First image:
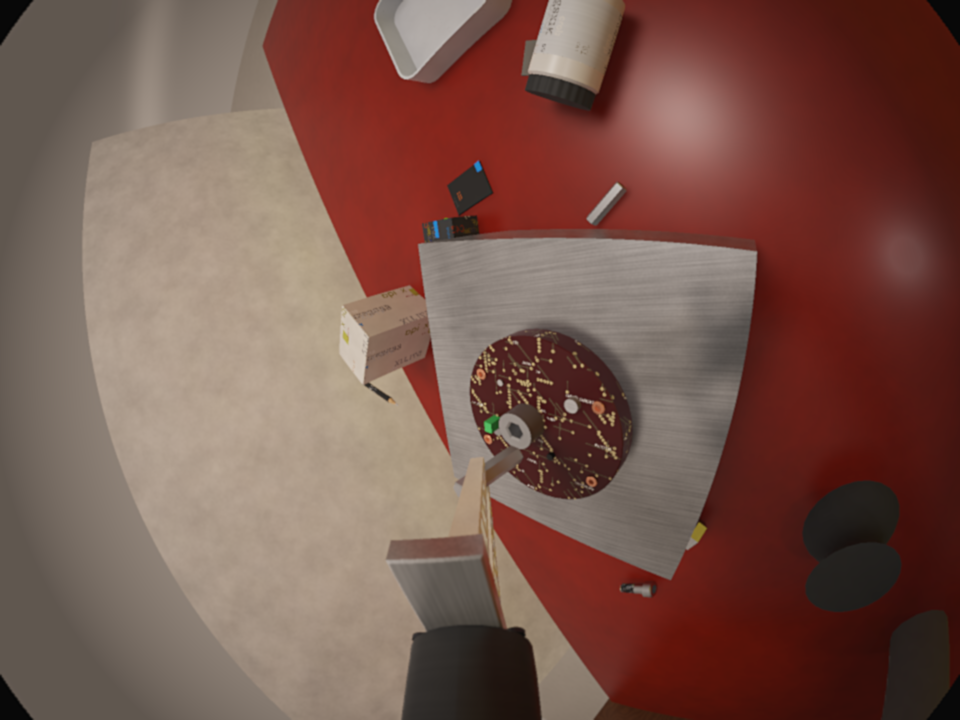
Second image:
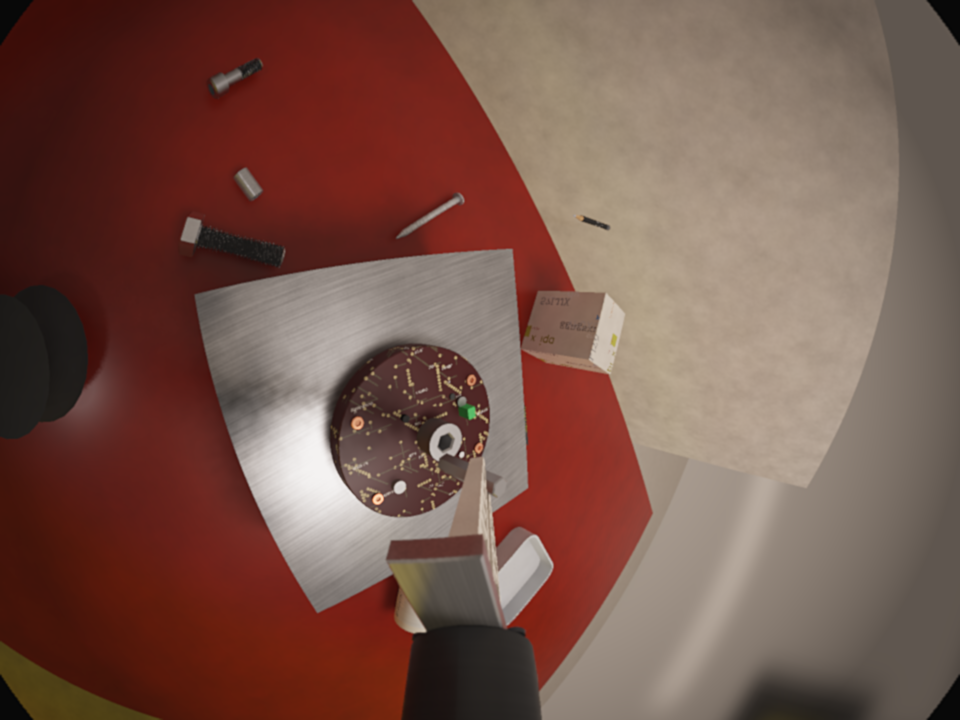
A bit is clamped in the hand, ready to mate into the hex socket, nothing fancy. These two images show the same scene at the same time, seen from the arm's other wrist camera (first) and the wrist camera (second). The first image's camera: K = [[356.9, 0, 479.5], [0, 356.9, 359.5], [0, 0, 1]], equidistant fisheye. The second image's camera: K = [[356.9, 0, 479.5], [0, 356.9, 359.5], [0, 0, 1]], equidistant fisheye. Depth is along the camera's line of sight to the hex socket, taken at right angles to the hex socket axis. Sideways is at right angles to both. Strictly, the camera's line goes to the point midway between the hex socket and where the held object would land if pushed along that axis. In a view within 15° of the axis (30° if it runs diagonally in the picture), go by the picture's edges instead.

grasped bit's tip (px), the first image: (516,453)
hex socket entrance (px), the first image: (514,431)
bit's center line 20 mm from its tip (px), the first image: (486,474)
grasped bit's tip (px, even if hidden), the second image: (443,462)
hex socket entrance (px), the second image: (446,442)
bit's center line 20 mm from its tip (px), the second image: (473,476)
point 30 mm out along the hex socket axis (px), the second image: (485,462)
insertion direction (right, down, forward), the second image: [-0.67, -0.14, 0.73]
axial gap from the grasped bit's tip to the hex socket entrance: 14.3 mm
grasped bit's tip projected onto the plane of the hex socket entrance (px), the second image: (427,452)
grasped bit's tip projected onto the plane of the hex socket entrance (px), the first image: (533,438)
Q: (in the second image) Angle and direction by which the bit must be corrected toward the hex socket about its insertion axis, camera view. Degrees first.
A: 5° clockwise
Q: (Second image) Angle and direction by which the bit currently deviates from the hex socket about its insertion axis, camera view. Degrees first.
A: 5° counterclockwise
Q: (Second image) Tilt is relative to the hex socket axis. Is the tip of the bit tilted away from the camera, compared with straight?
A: No
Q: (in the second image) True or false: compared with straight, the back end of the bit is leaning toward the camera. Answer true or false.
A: false
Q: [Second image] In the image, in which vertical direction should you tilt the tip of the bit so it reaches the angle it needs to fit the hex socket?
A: Up
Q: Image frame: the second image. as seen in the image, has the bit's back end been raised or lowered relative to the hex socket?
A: it's been raised.
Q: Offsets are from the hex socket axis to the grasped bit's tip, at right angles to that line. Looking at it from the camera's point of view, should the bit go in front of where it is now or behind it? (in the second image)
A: behind
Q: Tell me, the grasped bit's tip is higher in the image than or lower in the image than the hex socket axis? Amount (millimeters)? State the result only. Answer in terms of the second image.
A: 9.1 mm lower
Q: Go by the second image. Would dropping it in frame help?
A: No
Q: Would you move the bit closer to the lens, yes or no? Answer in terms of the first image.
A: No
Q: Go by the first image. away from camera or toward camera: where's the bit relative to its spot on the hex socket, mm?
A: toward camera, 8.3 mm
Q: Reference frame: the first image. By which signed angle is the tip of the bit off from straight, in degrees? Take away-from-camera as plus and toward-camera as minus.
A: -3°
